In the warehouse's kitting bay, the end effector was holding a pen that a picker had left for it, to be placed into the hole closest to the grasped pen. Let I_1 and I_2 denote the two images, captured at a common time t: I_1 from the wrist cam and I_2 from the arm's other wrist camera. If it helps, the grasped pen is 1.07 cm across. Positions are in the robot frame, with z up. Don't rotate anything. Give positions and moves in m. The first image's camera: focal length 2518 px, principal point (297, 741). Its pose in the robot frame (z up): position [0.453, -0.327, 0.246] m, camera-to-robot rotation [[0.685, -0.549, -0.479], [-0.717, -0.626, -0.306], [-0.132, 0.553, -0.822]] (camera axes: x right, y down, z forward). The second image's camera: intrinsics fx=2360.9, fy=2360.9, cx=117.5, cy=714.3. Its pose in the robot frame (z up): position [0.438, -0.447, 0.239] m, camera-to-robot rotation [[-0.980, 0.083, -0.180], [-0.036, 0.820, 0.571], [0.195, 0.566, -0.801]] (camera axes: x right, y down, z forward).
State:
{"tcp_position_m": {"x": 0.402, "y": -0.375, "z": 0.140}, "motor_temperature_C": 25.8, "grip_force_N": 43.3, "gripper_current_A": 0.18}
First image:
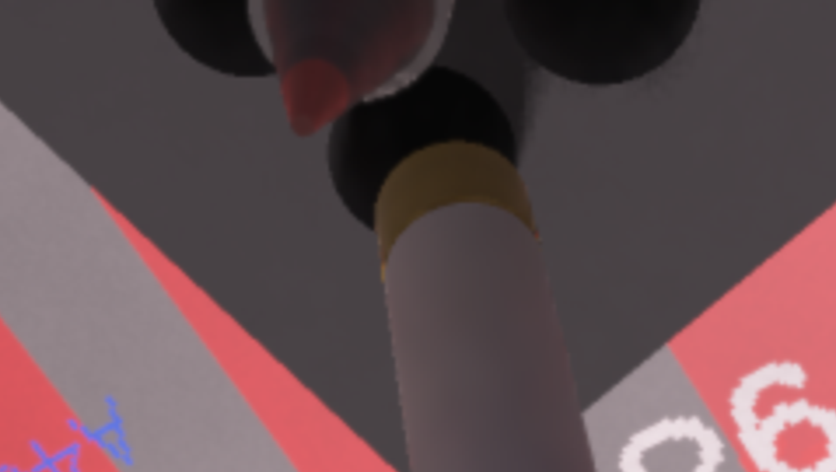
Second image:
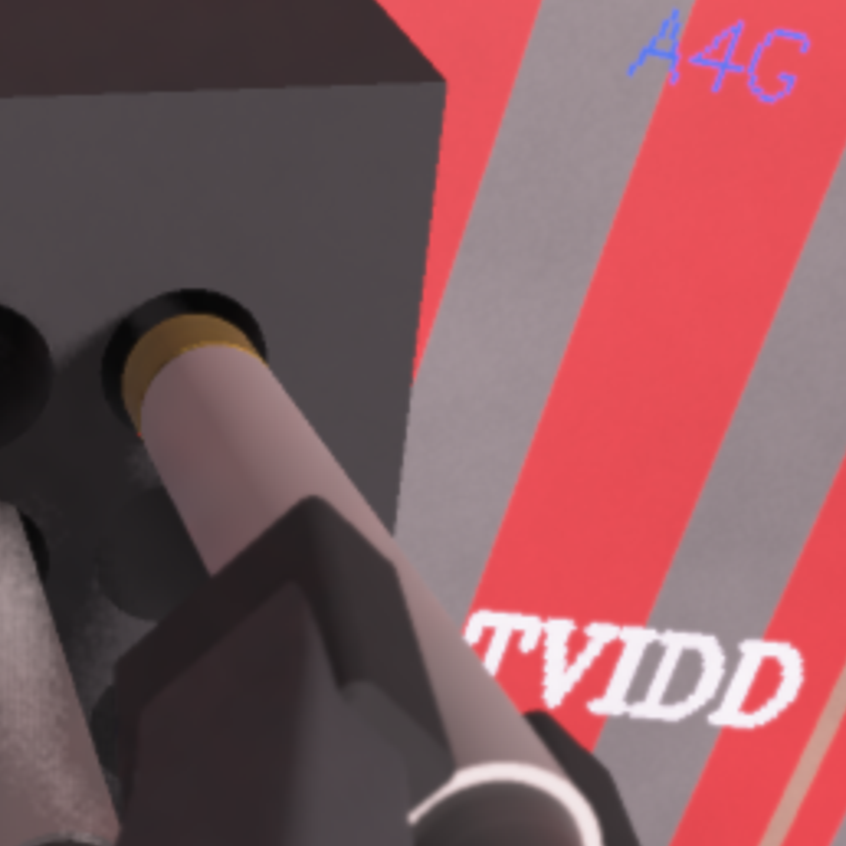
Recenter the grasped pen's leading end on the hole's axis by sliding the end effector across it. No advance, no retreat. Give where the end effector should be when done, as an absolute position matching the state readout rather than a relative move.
{"x": 0.401, "y": -0.372, "z": 0.140}
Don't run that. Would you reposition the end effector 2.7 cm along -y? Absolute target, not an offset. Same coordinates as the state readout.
{"x": 0.402, "y": -0.402, "z": 0.140}
